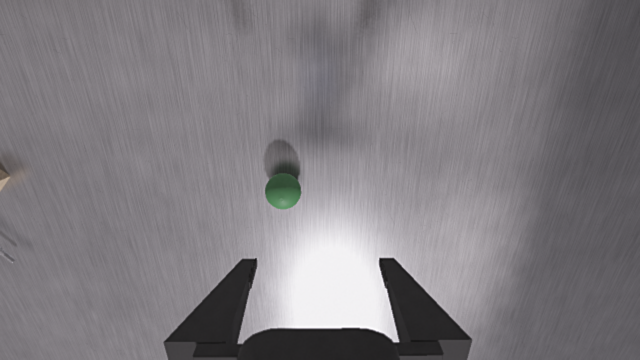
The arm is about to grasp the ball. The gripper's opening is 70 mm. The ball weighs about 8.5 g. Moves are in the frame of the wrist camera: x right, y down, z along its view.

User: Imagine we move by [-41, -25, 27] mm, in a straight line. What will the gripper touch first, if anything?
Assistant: Nothing
